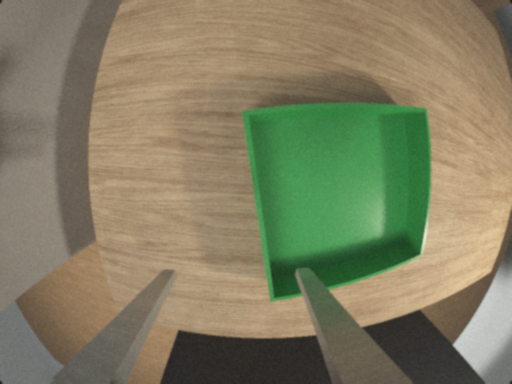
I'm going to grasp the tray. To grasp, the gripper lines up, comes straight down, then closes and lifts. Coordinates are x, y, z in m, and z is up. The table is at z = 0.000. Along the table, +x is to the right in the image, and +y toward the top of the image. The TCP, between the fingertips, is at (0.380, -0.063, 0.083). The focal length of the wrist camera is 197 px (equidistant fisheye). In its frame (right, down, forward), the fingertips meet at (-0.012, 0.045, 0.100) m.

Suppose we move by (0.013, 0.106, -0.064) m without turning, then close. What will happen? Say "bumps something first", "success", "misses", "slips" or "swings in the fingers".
misses

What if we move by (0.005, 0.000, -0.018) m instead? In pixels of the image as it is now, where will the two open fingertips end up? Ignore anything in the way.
(192, 258) and (297, 255)

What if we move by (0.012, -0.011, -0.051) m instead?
(213, 250) and (295, 247)
